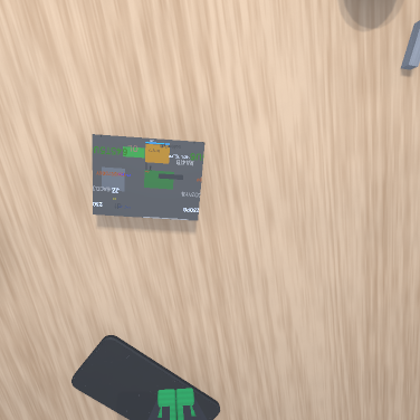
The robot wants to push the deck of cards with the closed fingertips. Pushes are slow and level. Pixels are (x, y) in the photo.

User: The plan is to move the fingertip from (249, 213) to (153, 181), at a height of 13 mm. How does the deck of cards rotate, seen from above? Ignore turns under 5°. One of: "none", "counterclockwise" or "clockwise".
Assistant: none

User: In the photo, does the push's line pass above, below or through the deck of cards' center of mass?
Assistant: Through it

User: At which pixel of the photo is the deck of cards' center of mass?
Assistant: (147, 179)
